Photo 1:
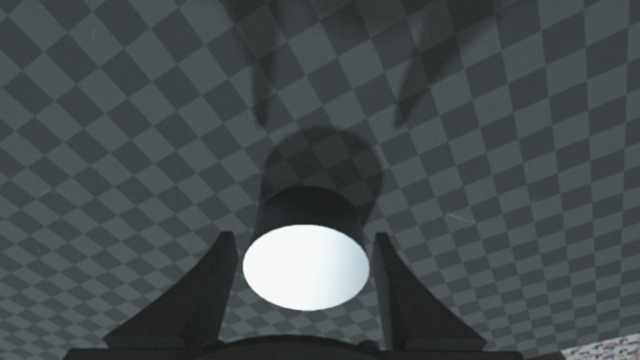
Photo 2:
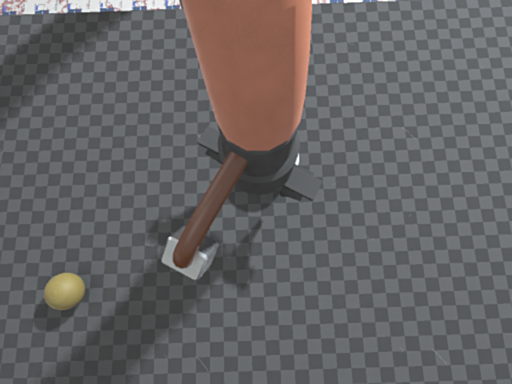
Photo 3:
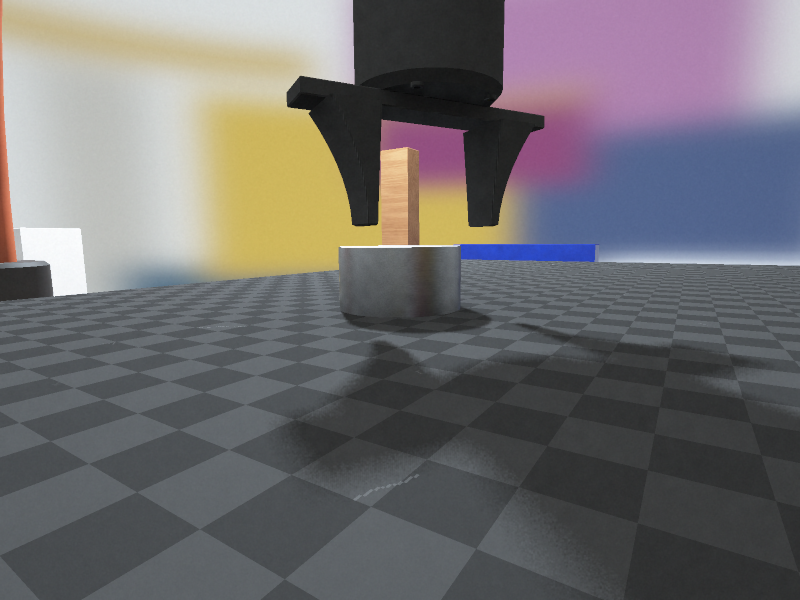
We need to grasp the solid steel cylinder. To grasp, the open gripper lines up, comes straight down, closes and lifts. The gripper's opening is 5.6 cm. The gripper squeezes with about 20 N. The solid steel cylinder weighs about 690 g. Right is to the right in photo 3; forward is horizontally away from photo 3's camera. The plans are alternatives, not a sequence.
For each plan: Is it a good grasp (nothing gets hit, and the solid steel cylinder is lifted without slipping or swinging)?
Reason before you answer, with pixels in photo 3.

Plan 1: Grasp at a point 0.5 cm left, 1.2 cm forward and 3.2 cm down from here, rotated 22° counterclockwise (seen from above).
Open fingertips: (375, 301) and (448, 289)
Their height above the table: 0.8 cm
Way in: a finger hits the solid steel cylinder at (441, 245).
Answer: No.

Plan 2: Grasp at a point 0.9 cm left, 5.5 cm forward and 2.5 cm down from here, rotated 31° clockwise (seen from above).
Open fingertips: (357, 274) and (455, 274)
Their height above the table: 1.4 cm
Way in: clear.
The fingers overlap it by 1.6 cm from their tips.
They meet a corner or a slope.
That's too steep for friction to hold.
Answer: No.
